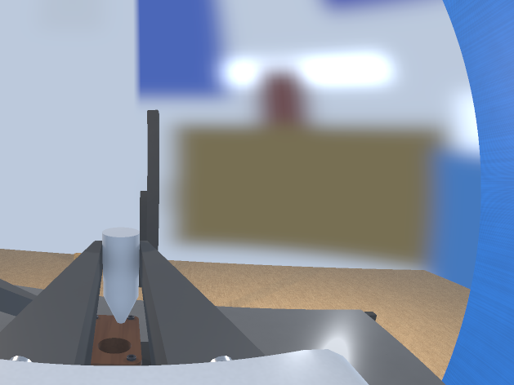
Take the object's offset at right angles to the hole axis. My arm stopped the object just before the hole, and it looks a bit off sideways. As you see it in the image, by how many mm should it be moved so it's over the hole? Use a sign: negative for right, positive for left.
+3.6 mm
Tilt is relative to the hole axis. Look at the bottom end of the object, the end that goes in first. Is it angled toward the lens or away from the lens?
away
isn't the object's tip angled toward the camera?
no
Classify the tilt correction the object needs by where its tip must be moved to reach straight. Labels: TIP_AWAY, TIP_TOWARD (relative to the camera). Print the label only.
TIP_TOWARD
